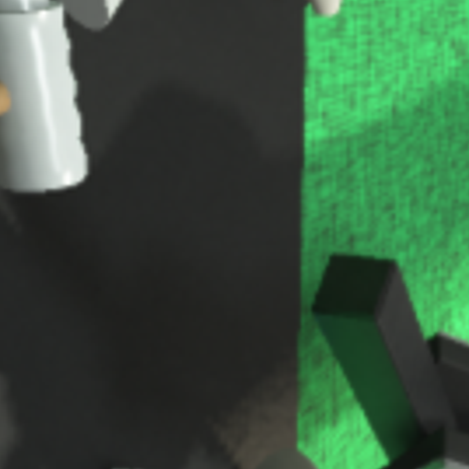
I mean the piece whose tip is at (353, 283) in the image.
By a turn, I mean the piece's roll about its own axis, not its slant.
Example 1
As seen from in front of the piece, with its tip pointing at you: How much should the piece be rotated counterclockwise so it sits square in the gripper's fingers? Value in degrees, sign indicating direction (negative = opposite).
19
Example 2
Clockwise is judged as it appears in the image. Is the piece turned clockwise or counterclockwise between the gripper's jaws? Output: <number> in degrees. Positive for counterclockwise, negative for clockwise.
-19
